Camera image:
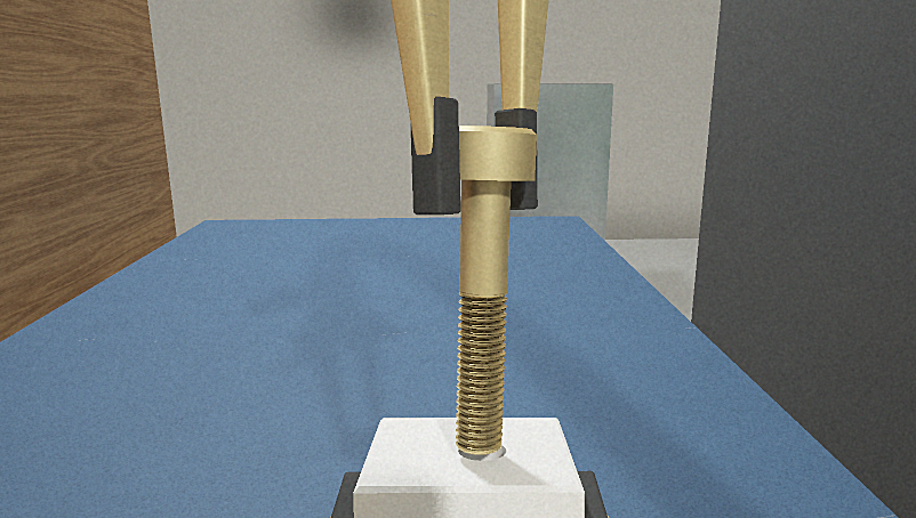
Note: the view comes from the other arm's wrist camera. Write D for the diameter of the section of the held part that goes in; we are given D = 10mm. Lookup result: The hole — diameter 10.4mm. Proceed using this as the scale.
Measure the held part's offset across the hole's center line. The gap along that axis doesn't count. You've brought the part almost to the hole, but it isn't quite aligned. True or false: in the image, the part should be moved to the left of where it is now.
False
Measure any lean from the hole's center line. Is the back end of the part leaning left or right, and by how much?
Right, 2°
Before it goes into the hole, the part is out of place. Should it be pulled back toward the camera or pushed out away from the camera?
Pushed out
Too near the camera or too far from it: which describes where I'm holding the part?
Too near the camera.
